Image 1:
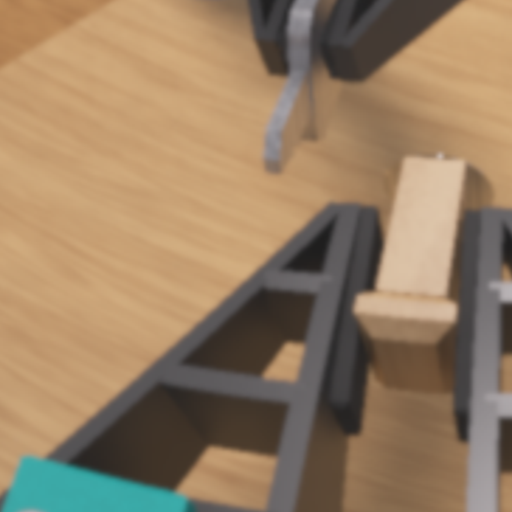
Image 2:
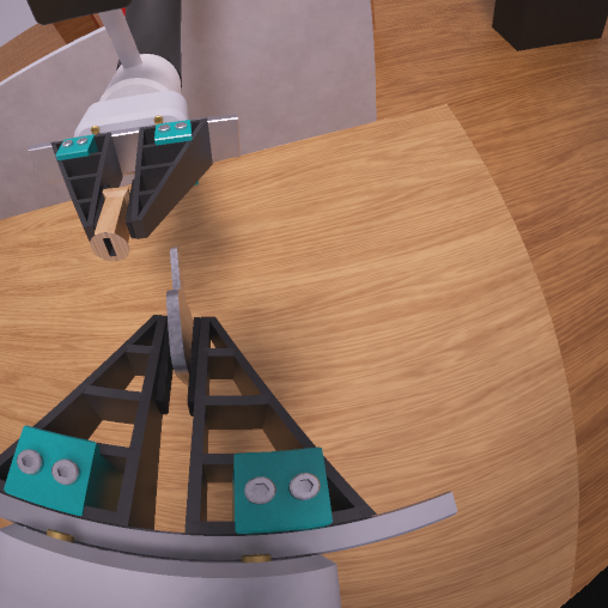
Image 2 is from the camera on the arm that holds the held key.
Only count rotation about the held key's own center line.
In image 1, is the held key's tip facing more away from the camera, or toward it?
Toward

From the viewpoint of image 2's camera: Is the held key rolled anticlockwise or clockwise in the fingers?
Anticlockwise

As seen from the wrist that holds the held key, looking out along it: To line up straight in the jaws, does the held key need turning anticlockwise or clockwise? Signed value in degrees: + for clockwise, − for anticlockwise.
+5
